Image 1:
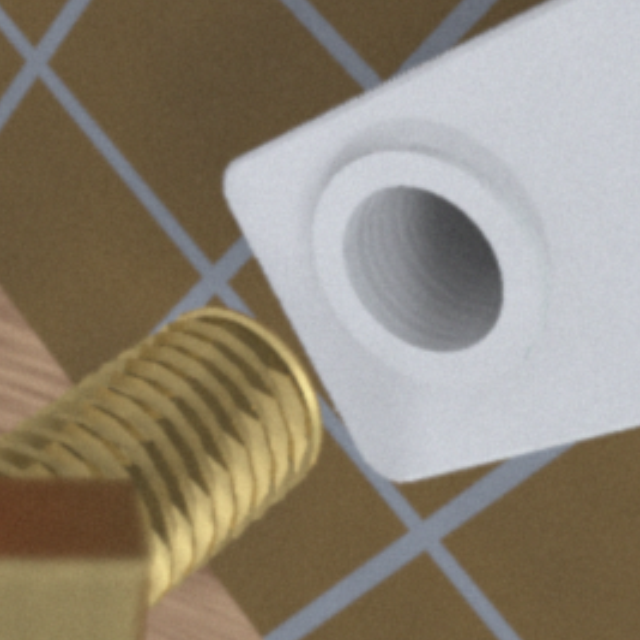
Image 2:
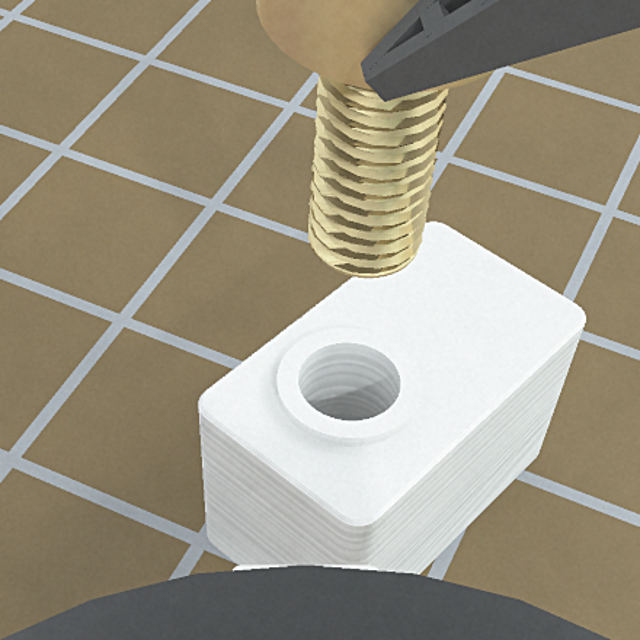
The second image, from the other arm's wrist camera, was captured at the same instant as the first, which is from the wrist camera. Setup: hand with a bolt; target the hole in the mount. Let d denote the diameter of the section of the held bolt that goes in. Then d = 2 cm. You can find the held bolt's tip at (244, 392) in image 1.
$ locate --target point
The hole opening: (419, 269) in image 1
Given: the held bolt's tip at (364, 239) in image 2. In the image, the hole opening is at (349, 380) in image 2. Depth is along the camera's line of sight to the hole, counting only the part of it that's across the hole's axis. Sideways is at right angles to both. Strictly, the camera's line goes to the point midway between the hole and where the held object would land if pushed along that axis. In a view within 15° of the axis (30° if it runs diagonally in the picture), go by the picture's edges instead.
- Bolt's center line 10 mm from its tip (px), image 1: (186, 436)
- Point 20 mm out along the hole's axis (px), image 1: (331, 331)
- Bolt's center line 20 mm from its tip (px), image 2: (375, 145)
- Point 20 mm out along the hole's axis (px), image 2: (357, 309)
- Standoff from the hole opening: 37 mm
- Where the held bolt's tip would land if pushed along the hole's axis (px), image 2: (349, 380)
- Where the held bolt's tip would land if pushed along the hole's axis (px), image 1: (418, 268)
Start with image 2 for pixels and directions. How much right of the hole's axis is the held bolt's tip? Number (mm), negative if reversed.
0
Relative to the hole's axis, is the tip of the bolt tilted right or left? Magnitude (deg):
1° left
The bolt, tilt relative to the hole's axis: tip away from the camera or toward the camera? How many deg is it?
2° away
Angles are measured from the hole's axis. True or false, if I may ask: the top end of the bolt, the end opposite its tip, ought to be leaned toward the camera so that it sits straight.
False
